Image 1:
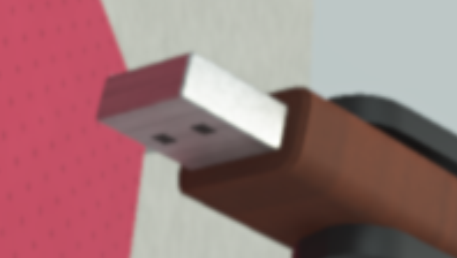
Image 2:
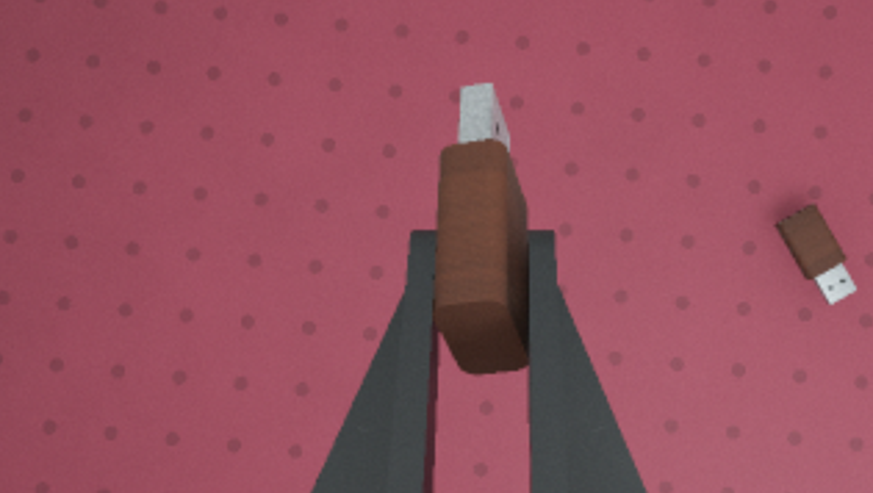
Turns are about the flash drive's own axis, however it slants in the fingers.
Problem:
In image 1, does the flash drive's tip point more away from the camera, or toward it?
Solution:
toward
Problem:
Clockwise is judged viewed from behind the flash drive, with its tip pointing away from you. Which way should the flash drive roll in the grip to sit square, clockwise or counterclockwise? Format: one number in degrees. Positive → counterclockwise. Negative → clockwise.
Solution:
-12
